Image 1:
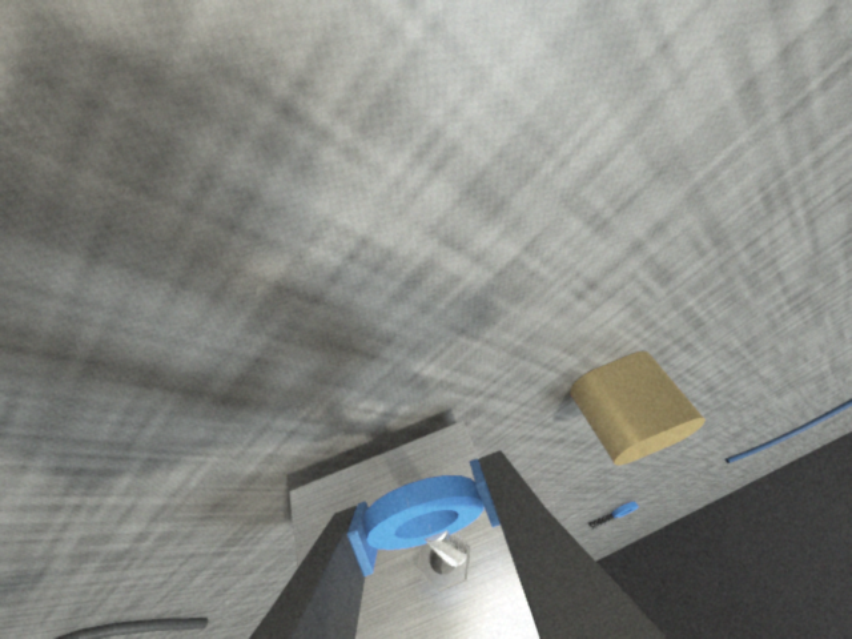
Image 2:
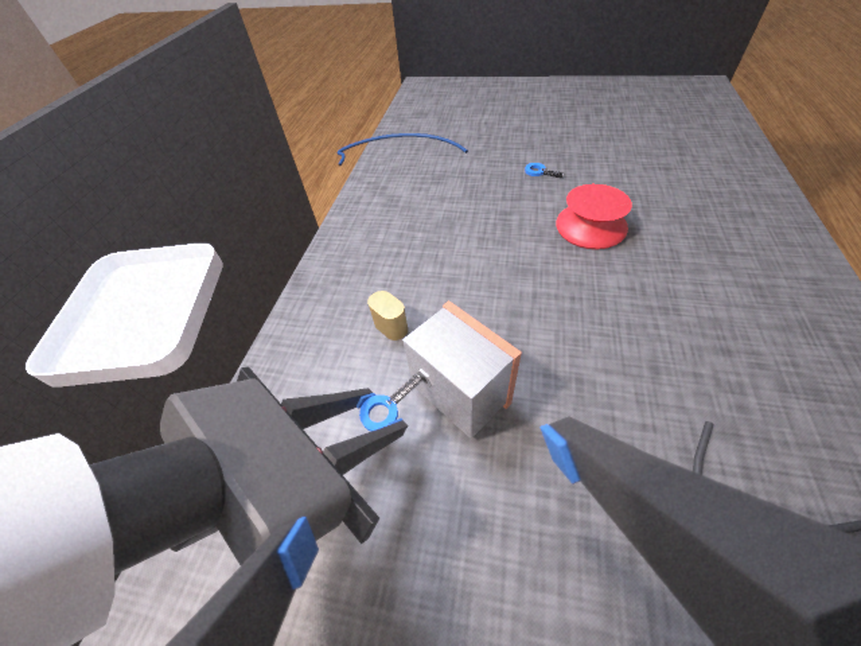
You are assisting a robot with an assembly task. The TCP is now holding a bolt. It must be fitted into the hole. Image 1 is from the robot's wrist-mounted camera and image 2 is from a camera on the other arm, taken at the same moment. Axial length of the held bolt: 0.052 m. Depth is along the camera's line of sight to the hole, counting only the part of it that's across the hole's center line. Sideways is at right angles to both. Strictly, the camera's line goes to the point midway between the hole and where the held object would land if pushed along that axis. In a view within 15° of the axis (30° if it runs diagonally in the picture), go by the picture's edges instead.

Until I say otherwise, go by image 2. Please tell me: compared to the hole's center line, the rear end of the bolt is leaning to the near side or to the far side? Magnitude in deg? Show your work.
If it were straight, the bolt would be seen about 74° from end-on
It's seen about 75° from end-on
Its rear end leans 75 - 74 = 1° to the far side, so its leading end points to the near side
=> 1° to the far side
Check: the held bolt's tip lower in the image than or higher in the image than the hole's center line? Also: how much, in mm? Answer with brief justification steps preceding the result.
Leading end at [418, 377], hole at [423, 379]
Gap along the axis ≈ 1.6 mm
Pushed straight in, it lands at [420, 376]
Its miss has a component of 4.6 px toward the top of the picture
Scale that way ≈ 1.35 px/mm
Offset = 4.6 / 1.35 = 3.4 mm
=> 3.4 mm higher
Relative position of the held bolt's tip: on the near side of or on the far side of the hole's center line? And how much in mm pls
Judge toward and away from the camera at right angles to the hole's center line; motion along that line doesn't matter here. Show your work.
Image 2: leading end at [418, 377], hole at [423, 379]
Image 1: leading end at [454, 551], hole at [443, 557]
Let g be the gap along the axis, d the offset away from image 2's camera, and s the offset downward in image 2
s ≈ -3.4 mm
In image 2 it looks 2.1 mm out along the axis: 0.96 g + 0.29 d = 2.1
In image 1 it looks -3.4 mm across the axis (down is positive): -0.83 d + 0.56 s = -3.4
Solving: g = 1.6 mm, d = 1.8 mm
=> 1.8 mm to the far side
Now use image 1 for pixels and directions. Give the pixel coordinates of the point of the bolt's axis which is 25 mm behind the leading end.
[437, 529]
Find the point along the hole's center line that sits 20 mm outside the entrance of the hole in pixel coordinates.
[430, 545]
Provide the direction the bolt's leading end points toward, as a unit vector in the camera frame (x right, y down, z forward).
[0.22, 0.63, 0.75]
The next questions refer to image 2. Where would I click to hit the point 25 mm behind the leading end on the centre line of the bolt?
[393, 400]
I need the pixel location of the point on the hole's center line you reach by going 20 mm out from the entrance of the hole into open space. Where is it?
[403, 396]
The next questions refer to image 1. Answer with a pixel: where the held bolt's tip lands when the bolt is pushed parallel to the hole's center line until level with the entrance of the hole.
[455, 552]
